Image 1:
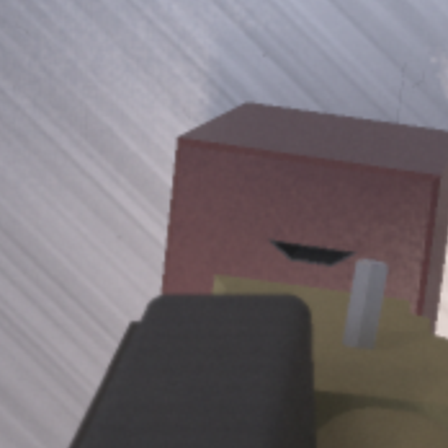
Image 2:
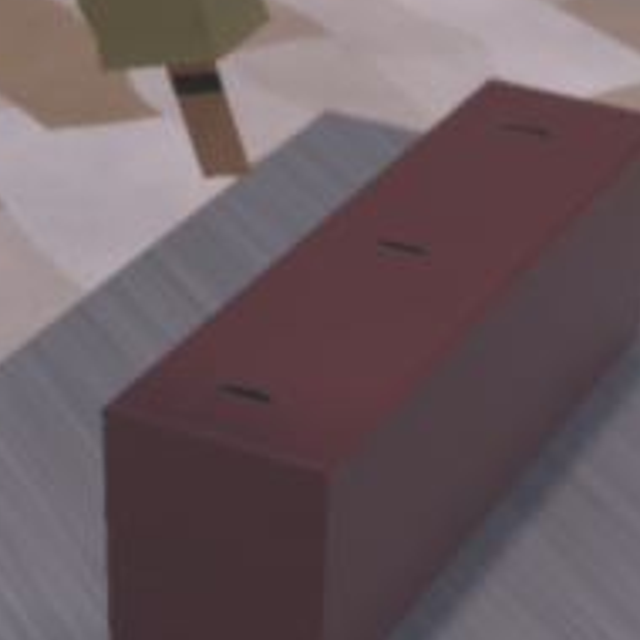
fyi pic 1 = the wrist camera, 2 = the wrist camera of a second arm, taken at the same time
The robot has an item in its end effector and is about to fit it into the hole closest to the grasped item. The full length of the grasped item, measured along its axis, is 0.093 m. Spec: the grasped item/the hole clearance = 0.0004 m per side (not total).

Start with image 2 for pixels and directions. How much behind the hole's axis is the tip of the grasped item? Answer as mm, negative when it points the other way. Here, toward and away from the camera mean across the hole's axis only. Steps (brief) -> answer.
Image 2: leading end at (229, 175), hole at (243, 390)
Image 1: leading end at (279, 315), hole at (311, 254)
Let g be the gap along the axis, d the offset away from image 2's camera, and s the offset to the right in image 2
s ≈ -1.9 mm
In image 2 it looks 25.2 mm out along the axis: 0.87 g + 0.5 d = 25.2
In image 1 it looks 1.2 mm across the axis (right is positive): 0.85 d - 0.52 s = 1.2
Solving: g = 28.8 mm, d = 0.2 mm
=> 0.2

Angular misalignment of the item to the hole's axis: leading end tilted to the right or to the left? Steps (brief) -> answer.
Leading end at (229, 175)
10 mm back along its center line: (203, 95)
If it were straight, that would be at (230, 94)
The difference has a component of 27.2 px to the left
At about 8.68 px/mm, that's 27.2 / 8.68 = 3.1 mm
Its rear end leans asin(3.1 / 10) = 18° that way, so its leading end points to the right
=> Right

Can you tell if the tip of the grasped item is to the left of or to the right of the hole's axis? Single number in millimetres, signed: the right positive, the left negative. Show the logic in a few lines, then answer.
Leading end at (229, 175), hole at (243, 390)
Gap along the axis ≈ 28.9 mm
Pushed straight in, it lands at (228, 389)
Its miss has a component of 15.5 px to the left
Scale that way ≈ 7.97 px/mm
Offset = 15.5 / 7.97 = 1.9 mm
=> -1.9

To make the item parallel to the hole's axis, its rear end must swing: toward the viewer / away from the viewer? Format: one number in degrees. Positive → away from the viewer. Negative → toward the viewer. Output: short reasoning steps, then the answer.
If it were straight, the item would be seen about 66° from end-on
It's seen about 71° from end-on
Its rear end leans 71 - 66 = 5° away from the viewer, so its leading end points toward the viewer
=> -5
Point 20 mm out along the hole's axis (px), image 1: (278, 297)
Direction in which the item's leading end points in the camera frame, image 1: [-0.25, -0.09, 0.96]
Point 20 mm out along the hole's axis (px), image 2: (245, 245)
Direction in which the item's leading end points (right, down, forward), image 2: [0.27, 0.80, 0.54]
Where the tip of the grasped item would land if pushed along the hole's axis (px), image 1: (327, 250)

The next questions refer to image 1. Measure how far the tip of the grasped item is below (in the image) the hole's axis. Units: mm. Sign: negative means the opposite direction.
-0.5

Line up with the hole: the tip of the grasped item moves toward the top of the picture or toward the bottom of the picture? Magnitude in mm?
0.5 mm down
